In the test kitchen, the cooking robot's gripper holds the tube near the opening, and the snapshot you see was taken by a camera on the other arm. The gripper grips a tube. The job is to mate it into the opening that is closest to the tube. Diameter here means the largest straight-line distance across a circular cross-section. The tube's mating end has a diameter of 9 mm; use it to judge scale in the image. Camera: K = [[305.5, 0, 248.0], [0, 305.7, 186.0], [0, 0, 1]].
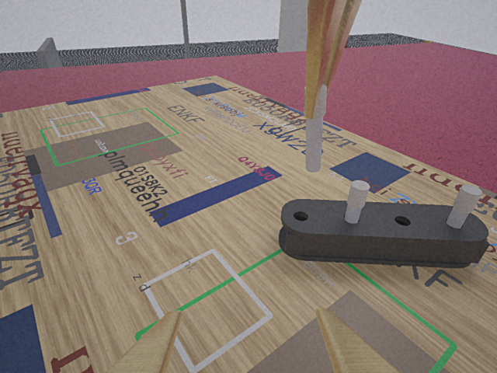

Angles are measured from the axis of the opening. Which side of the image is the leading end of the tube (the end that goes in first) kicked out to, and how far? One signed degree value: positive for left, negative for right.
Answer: -6°

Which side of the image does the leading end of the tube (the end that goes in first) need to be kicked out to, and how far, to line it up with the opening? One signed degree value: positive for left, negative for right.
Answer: 6°

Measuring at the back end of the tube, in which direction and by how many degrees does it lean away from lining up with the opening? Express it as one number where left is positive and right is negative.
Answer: +6°

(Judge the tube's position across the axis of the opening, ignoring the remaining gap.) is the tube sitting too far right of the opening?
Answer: yes

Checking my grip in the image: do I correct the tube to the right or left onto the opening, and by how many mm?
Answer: Left, 3 mm

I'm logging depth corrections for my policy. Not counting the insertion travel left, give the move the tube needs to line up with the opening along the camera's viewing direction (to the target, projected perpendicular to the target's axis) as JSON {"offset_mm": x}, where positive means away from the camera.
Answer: {"offset_mm": 2}

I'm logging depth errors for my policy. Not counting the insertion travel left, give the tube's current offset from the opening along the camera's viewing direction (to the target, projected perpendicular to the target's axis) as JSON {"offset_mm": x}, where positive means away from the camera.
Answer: {"offset_mm": -2}
